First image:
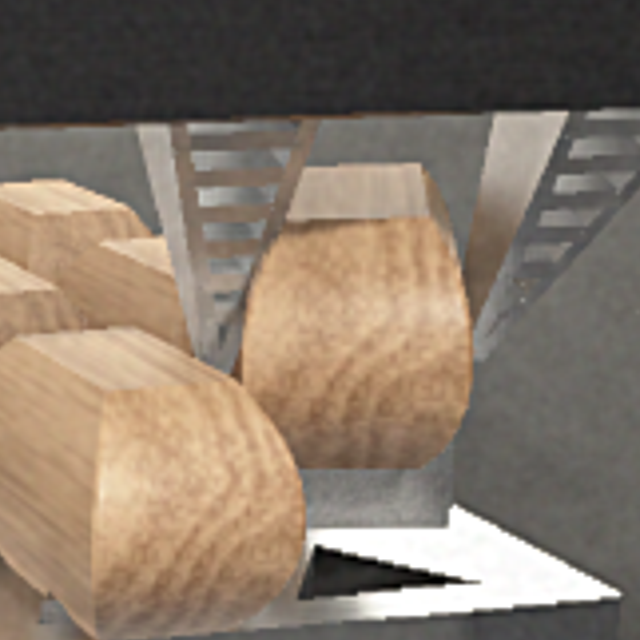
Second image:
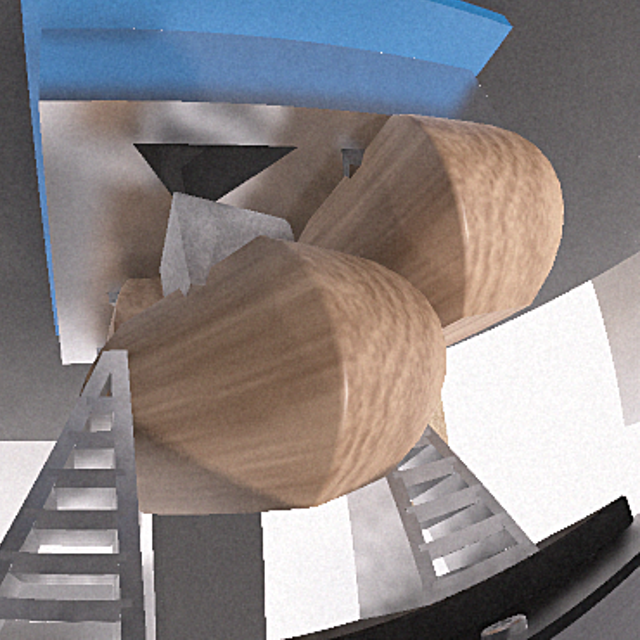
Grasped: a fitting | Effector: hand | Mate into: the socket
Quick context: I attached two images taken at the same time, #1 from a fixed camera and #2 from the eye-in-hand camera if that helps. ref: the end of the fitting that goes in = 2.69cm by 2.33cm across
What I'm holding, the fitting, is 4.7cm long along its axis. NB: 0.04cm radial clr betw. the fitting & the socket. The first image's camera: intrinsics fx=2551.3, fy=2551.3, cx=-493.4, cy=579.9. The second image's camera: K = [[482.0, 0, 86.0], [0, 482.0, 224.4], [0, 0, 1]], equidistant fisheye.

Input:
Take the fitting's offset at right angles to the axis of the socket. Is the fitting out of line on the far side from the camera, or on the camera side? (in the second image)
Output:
On the far side from the camera, 5.6 mm.
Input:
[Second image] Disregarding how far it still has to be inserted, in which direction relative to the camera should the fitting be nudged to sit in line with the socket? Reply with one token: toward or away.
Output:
toward
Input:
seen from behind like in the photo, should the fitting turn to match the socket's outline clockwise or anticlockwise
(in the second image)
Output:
anticlockwise
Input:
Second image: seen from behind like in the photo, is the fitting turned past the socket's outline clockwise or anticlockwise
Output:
clockwise
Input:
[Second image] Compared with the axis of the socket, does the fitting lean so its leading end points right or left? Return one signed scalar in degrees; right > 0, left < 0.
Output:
-3
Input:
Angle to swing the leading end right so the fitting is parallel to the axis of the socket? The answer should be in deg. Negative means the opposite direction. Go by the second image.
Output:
+3
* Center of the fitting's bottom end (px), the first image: (348, 513)
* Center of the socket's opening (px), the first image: (365, 575)
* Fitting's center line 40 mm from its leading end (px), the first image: (355, 238)
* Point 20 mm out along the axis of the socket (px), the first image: (373, 438)
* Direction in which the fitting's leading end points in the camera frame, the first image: [0.09, 0.94, 0.33]
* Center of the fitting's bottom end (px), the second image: (207, 227)
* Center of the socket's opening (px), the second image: (208, 173)
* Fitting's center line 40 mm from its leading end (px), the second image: (250, 460)
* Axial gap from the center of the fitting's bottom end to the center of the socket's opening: 7.5 mm
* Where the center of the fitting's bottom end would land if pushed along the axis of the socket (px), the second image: (201, 191)
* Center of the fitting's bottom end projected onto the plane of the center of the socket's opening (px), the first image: (346, 563)
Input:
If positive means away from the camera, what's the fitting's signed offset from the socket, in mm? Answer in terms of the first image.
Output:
+5.2 mm
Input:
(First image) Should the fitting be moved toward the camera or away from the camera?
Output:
toward the camera
